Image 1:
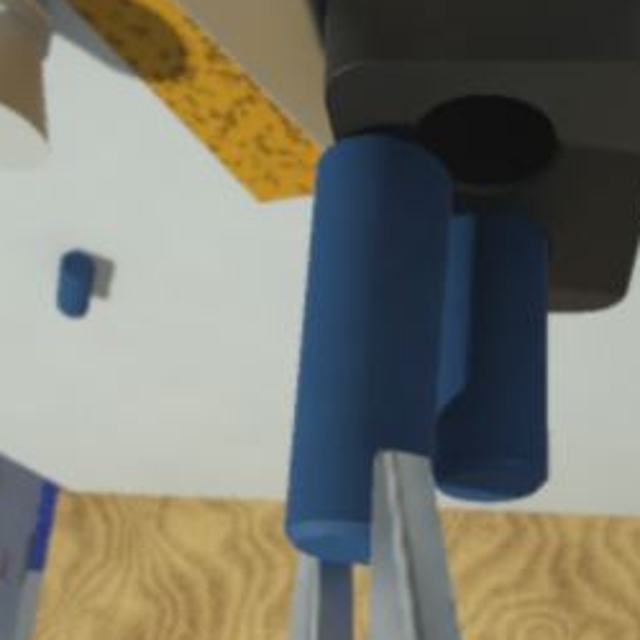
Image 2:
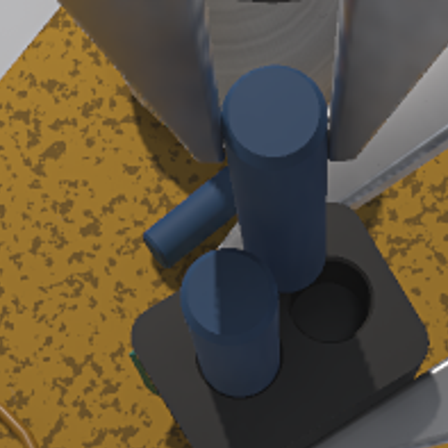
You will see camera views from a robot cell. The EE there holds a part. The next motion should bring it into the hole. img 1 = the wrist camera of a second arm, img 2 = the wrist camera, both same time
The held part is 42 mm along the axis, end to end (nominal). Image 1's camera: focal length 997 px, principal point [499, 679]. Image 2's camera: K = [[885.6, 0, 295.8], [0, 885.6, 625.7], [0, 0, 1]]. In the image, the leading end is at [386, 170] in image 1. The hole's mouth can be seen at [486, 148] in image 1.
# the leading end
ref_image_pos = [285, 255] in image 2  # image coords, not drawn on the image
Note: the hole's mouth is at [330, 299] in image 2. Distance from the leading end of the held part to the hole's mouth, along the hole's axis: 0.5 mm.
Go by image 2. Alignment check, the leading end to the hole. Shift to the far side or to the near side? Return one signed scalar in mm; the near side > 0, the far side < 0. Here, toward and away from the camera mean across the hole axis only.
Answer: 7.2
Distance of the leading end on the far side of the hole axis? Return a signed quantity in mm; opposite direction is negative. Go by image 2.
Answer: 7.2
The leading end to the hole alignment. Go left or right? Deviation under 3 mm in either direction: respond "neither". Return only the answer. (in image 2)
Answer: Right
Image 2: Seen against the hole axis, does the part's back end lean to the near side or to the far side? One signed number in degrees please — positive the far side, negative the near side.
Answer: 3
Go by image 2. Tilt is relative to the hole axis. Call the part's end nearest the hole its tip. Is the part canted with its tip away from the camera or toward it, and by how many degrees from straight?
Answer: Tip toward the camera, 3°
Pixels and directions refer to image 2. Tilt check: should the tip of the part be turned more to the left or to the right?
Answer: left
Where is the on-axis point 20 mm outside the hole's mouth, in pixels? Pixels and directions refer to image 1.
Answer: [485, 327]
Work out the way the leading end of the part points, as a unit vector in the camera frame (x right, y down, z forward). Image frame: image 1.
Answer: [0.06, -0.99, 0.12]
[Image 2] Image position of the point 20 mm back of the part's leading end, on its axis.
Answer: [280, 198]
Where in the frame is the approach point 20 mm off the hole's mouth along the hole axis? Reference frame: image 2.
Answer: [336, 255]
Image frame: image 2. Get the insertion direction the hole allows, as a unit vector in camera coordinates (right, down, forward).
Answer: [-0.01, -0.01, 1.00]
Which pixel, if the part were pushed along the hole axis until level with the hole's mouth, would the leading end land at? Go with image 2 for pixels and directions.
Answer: [285, 257]
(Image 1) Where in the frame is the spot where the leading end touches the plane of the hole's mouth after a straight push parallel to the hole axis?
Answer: [386, 166]
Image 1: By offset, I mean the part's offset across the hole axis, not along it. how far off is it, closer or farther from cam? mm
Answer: farther, 3.8 mm
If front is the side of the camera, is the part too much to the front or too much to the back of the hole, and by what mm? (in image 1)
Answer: Too much to the back, 3.8 mm.
